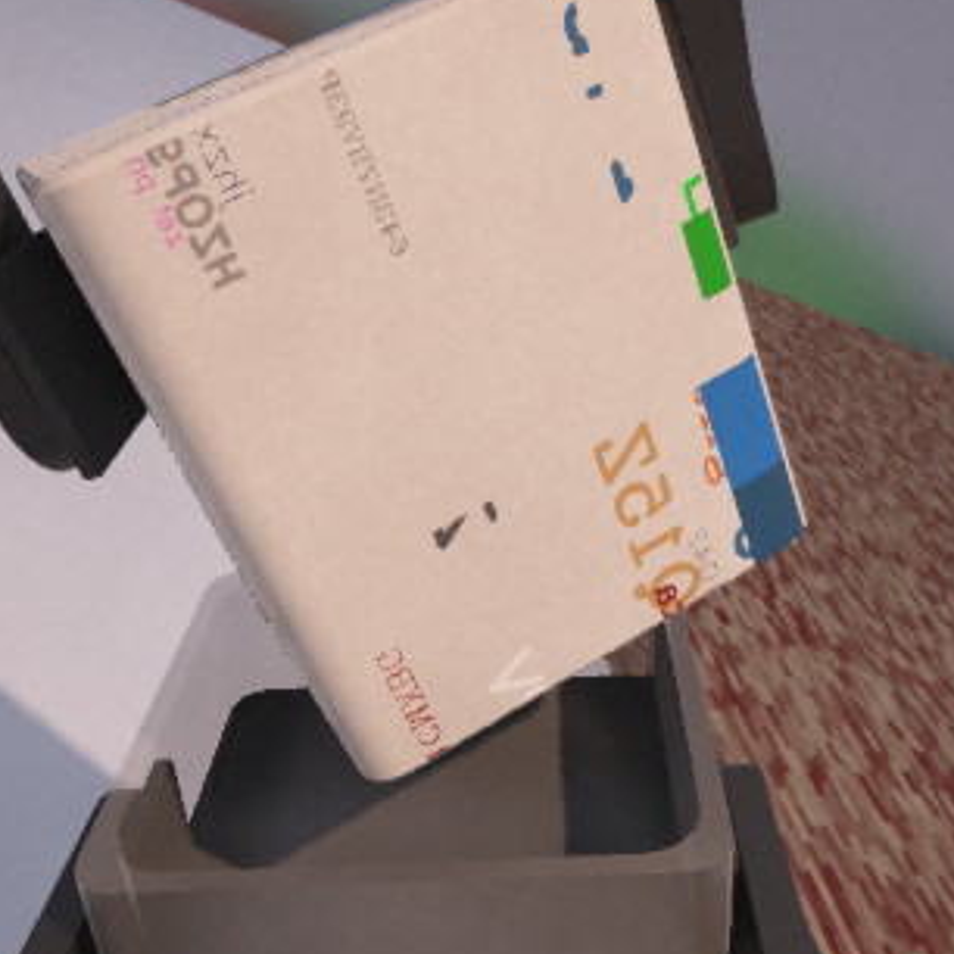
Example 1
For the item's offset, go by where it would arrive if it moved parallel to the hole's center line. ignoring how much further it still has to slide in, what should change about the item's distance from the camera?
make it closer

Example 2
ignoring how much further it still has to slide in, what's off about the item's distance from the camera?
it's too far

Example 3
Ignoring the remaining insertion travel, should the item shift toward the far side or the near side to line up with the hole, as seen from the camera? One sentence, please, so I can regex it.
It should shift toward the near side.

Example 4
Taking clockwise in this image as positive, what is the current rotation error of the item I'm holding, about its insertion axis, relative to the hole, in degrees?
-25°

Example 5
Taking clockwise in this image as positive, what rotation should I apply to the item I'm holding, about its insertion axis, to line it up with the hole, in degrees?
+25°

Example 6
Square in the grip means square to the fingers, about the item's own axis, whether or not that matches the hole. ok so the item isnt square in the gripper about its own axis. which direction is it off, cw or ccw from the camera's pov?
ccw

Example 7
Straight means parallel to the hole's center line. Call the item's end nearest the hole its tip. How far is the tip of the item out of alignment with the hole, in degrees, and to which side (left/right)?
18 degrees, right

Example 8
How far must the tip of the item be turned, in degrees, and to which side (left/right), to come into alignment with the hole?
18 degrees, left

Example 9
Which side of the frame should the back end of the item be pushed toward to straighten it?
Right

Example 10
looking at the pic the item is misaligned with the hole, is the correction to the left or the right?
to the left
